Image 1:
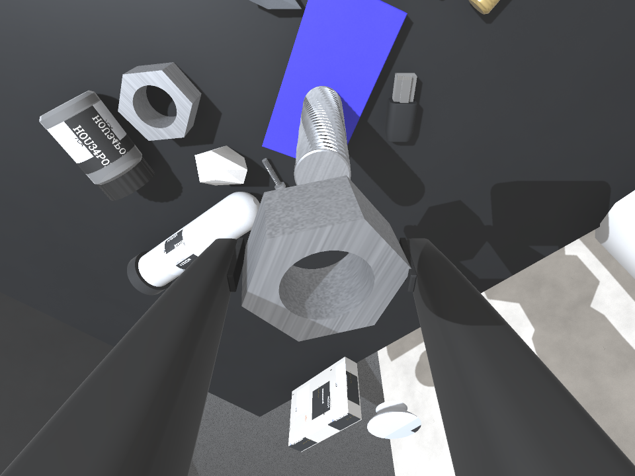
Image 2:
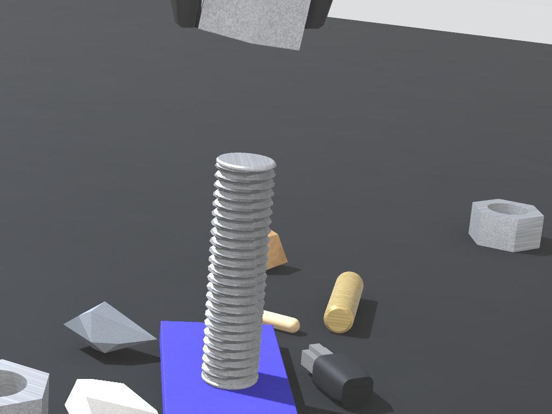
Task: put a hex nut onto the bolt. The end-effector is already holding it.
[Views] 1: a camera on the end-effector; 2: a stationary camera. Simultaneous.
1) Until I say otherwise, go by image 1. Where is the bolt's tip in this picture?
(322, 176)
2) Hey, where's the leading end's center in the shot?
(316, 238)
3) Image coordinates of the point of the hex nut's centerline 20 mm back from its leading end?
(327, 286)
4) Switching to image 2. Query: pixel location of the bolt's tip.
(246, 159)
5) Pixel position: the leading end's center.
(246, 36)
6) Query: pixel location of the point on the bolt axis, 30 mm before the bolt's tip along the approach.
(252, 83)
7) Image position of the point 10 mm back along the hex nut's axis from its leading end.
(252, 10)
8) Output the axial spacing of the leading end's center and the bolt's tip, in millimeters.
47.2 mm
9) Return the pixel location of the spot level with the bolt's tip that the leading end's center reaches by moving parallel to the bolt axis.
(237, 157)
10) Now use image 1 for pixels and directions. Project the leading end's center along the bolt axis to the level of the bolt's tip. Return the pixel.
(317, 167)
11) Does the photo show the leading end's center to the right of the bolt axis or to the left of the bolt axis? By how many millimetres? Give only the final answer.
Left, 1.9 mm
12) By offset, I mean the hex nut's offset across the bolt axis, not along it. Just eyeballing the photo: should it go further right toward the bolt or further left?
It should go further right.
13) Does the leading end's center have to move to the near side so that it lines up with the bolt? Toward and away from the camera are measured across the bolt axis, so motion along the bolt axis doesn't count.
No
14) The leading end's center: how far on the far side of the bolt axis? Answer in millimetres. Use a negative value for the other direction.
-4.1
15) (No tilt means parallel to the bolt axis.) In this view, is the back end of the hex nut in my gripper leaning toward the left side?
No
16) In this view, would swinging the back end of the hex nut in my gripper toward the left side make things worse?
No
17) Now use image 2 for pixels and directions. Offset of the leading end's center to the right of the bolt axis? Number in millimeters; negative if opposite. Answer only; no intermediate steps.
-3.5
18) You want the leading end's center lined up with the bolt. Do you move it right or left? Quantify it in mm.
Right, 3.5 mm
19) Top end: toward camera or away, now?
away
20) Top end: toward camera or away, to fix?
toward
